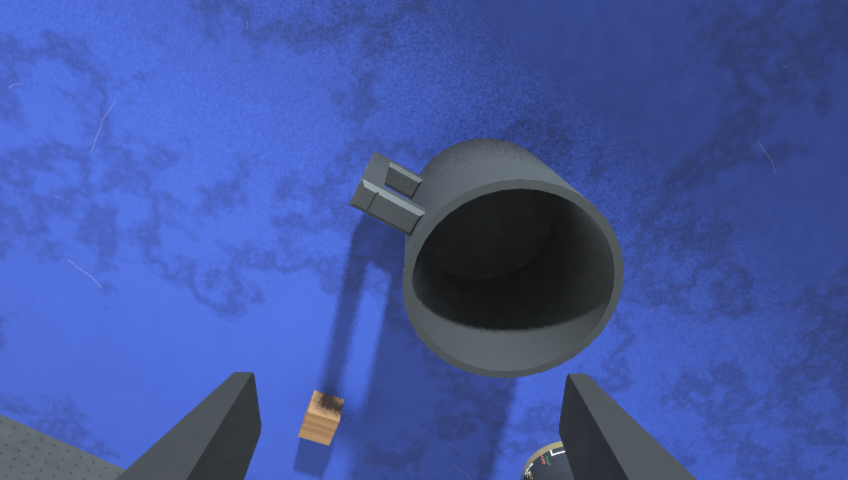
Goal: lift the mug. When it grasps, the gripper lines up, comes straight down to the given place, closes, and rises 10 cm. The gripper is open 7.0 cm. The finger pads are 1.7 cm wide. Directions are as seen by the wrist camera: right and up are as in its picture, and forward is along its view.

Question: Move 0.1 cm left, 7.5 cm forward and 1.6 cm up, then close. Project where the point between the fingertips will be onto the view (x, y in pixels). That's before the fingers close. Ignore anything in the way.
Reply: (413, 293)

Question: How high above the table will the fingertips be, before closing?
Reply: 9.5 cm

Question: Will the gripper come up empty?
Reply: Yes.

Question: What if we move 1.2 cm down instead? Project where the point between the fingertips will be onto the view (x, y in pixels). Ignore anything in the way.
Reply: (411, 452)

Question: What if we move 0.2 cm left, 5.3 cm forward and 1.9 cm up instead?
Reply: (409, 291)

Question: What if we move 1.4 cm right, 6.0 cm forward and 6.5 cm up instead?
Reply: (454, 161)

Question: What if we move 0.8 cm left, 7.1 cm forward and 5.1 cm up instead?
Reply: (396, 203)
